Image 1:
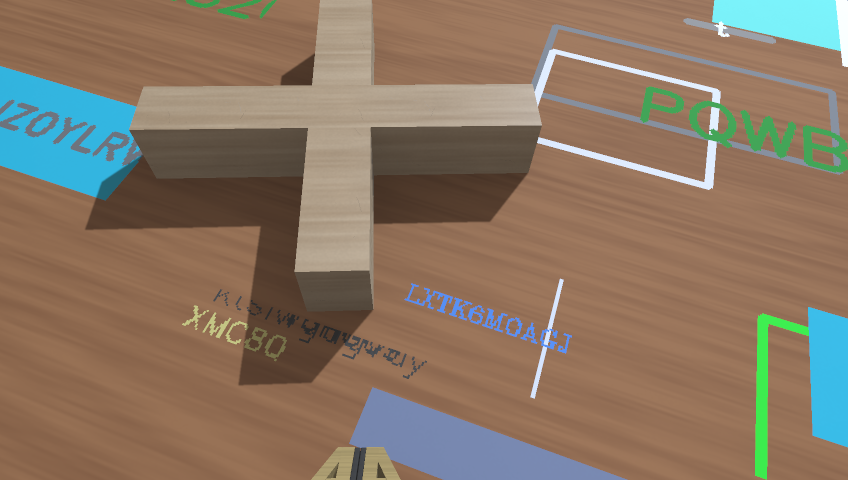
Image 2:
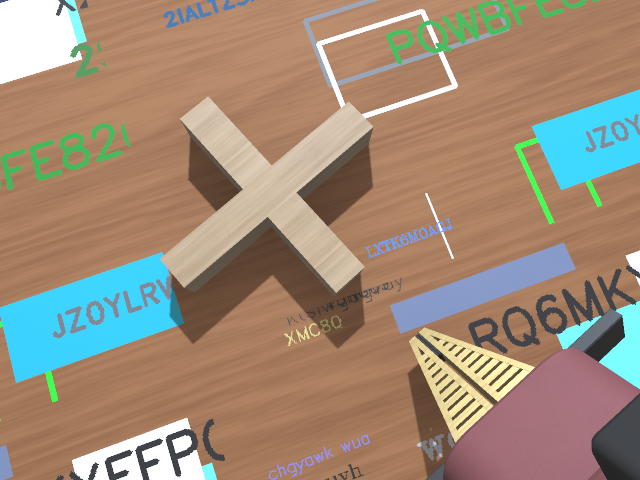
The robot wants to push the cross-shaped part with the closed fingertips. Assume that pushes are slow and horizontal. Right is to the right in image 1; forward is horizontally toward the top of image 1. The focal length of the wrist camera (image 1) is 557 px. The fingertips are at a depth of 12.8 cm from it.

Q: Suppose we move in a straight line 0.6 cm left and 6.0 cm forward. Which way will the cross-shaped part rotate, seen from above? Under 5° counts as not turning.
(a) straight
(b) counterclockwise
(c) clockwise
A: a
